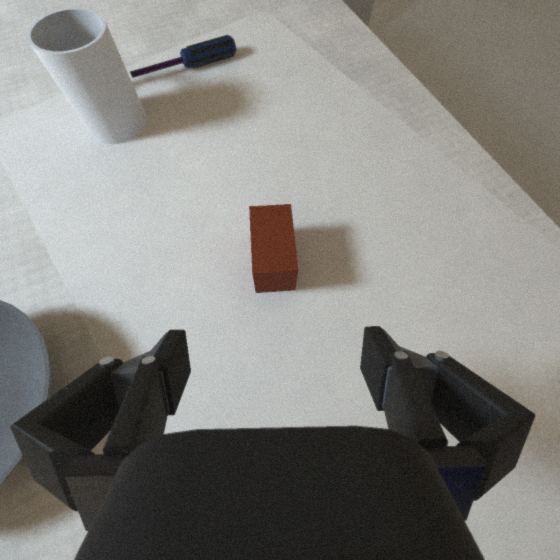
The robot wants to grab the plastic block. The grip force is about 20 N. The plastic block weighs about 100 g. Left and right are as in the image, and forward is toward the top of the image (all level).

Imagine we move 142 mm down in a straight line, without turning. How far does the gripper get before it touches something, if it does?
About 127 mm
